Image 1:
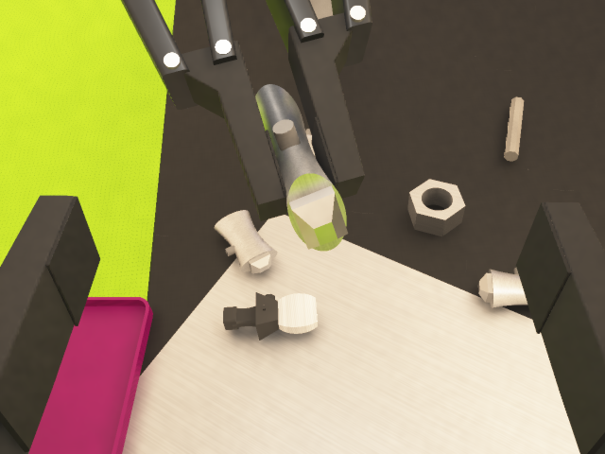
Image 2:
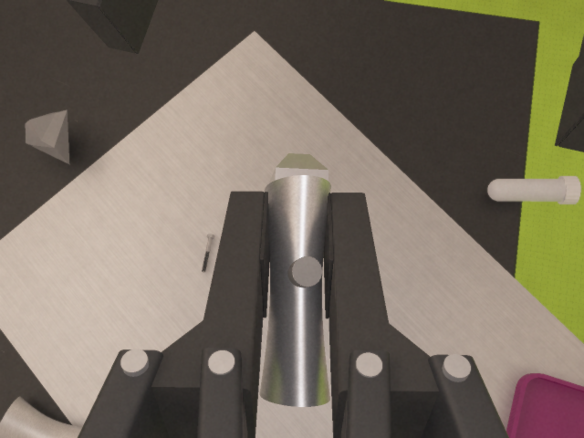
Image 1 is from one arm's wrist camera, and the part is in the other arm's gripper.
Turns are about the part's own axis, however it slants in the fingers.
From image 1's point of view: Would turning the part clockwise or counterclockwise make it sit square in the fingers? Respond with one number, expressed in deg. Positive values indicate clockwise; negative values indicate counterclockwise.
7.9
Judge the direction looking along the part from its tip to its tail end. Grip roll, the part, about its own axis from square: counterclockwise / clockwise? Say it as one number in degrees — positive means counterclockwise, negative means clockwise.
7.9
